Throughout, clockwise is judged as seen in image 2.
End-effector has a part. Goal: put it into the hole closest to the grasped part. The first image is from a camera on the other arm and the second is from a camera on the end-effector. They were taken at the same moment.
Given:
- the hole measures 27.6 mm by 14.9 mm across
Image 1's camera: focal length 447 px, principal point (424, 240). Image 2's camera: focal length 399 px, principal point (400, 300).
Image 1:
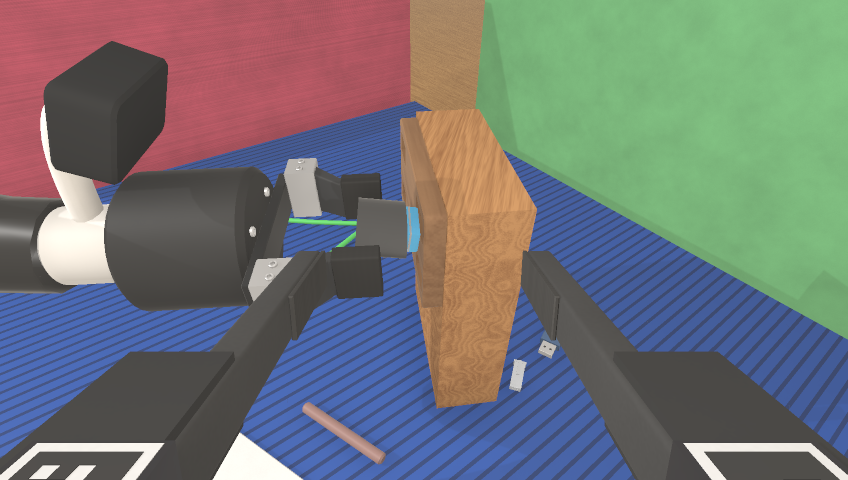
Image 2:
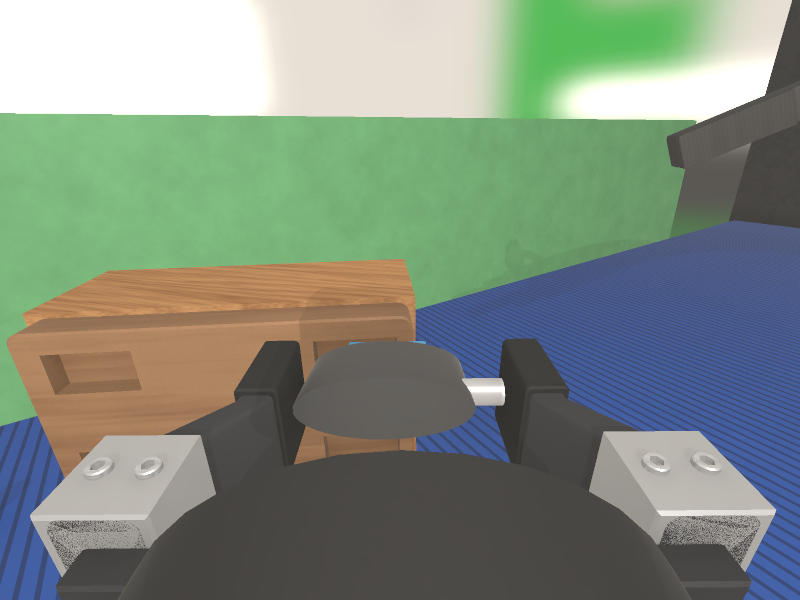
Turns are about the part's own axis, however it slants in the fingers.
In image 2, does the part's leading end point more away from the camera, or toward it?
Away
